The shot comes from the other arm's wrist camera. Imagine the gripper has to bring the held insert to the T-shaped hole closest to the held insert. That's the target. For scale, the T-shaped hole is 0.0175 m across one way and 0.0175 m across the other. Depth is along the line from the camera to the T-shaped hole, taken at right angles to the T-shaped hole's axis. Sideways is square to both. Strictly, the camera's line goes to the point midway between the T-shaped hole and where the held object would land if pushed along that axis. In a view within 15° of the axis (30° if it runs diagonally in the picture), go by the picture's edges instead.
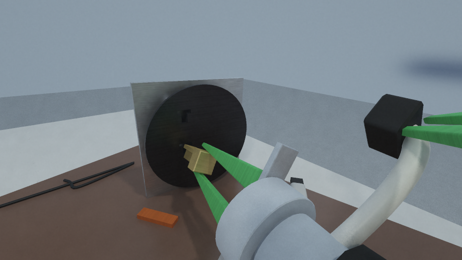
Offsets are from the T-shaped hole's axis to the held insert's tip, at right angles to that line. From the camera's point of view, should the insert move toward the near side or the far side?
Toward the far side.

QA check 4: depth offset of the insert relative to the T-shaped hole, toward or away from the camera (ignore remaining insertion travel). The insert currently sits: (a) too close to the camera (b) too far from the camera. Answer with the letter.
a

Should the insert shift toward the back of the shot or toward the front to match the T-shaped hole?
Toward the back

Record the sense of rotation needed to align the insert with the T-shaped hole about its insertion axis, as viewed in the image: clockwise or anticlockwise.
anticlockwise

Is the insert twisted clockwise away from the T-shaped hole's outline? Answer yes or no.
Yes

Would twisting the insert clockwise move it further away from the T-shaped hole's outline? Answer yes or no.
Yes

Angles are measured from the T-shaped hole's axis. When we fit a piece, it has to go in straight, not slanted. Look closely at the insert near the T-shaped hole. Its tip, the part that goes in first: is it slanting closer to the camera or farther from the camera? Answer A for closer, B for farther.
B

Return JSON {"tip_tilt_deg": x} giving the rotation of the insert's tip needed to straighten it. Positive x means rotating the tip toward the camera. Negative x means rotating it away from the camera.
{"tip_tilt_deg": 9}

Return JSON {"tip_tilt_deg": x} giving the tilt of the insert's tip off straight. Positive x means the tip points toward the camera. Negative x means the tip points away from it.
{"tip_tilt_deg": -9}
